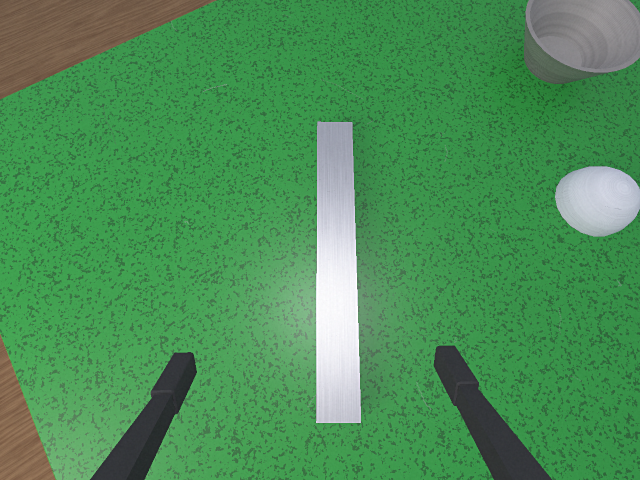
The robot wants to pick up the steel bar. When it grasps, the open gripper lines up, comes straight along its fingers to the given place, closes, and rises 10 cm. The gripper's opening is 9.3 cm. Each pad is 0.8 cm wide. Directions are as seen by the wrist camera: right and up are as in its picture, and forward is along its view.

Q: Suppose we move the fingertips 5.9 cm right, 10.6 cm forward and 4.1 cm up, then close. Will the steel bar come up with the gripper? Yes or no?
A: No

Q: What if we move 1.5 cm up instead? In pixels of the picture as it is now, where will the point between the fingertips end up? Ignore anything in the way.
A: (315, 321)

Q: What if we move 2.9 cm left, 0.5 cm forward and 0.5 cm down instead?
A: (244, 366)

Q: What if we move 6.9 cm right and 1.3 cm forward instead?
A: (474, 347)

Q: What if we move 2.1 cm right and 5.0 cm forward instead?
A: (356, 324)

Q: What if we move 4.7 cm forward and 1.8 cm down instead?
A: (317, 358)

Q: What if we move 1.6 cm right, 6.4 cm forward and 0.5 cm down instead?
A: (344, 326)

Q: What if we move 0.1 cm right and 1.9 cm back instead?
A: (318, 380)

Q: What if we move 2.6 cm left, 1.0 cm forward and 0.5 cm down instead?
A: (254, 361)
